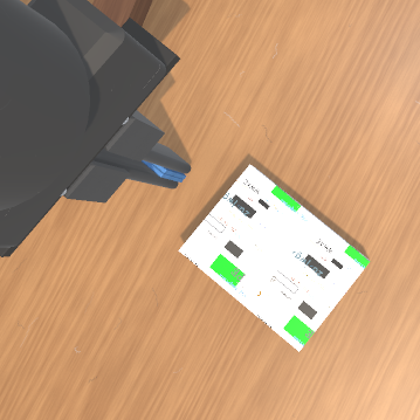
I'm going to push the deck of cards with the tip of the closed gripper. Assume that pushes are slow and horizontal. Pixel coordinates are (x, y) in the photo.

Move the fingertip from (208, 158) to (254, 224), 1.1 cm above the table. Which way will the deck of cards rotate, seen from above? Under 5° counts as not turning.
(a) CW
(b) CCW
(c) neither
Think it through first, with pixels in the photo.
In the photo, it goes mostly down.
The center of mass is at (276, 255).
The push's line passes through the center of mass.
Pushing down, through the center of mass, slides it with almost no turn.
Answer: c
